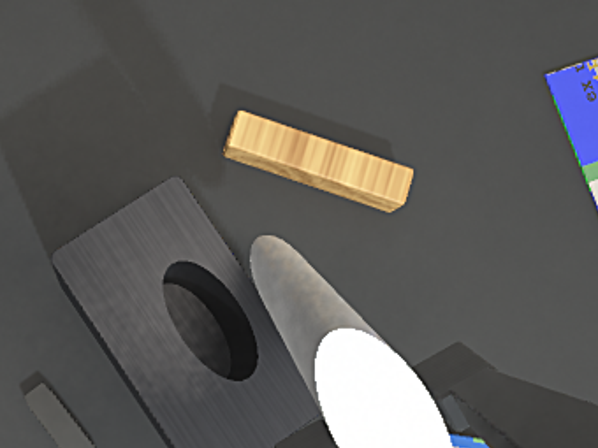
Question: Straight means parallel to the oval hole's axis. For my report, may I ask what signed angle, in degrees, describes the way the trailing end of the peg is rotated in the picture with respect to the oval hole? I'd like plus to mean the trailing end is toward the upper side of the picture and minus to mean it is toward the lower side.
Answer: -19.3°
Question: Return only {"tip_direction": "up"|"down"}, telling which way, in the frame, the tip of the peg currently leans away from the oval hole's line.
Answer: {"tip_direction": "up"}
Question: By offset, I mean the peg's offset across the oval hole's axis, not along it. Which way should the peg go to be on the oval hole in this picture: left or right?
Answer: left
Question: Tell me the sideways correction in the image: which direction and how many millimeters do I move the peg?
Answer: Left, 24.0 mm
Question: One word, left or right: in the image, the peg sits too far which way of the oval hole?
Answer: right
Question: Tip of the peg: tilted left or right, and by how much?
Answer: Right by 4.4°
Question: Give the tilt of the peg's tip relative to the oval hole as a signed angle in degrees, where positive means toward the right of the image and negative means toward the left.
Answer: +4.4°
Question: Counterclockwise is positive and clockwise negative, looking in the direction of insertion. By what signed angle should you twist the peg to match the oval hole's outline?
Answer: +1.6°
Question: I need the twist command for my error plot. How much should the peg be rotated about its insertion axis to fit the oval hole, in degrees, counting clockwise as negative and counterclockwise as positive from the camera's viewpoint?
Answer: 1.6°
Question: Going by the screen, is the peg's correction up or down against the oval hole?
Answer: The correction is down on the screen.
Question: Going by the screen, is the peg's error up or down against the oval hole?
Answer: The error is up on the screen.
